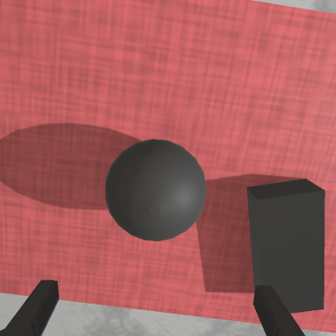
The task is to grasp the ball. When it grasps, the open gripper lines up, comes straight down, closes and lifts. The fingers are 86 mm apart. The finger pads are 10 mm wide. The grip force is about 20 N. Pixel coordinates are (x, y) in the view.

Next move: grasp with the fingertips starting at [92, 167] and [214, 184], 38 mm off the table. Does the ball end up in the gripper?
Yes.
